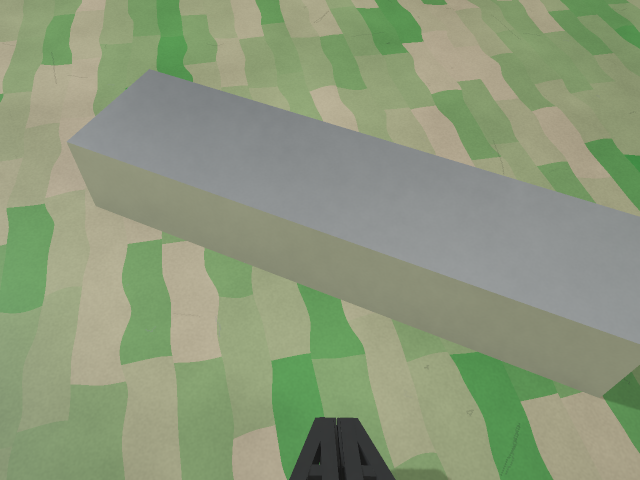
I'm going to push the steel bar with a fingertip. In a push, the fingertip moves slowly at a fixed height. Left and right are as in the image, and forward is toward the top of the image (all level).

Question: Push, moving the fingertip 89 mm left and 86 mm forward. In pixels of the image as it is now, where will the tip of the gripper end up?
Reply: (58, 157)

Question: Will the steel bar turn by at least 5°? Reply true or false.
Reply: false

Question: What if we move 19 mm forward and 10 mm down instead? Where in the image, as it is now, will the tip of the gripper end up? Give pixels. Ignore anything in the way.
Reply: (332, 368)
